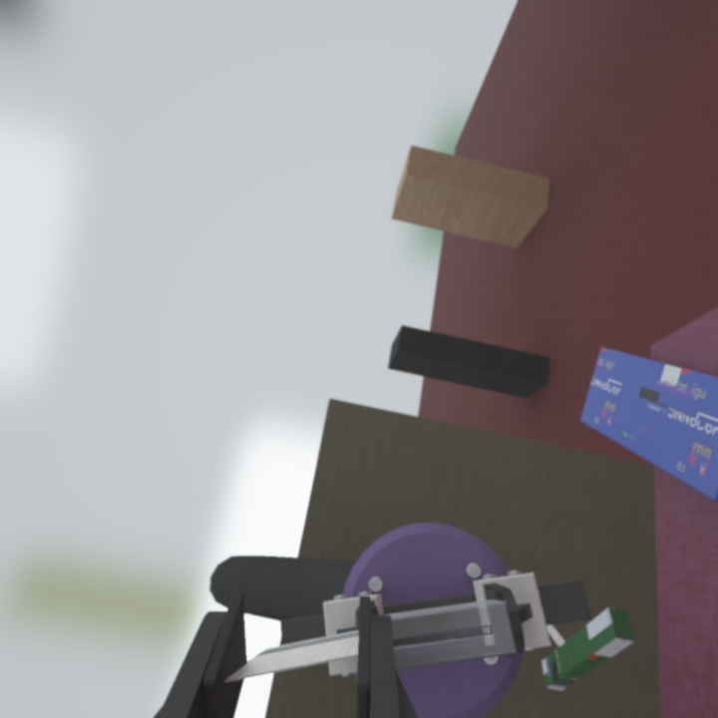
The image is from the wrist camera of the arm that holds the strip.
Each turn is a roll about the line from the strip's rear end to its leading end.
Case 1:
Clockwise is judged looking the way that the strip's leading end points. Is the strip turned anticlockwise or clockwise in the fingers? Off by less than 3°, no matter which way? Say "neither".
anticlockwise
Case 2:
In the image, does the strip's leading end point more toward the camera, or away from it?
away
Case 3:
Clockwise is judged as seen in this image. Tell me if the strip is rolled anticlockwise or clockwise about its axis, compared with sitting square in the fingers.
anticlockwise
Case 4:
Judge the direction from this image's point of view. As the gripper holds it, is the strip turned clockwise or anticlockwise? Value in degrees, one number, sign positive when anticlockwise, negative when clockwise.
12
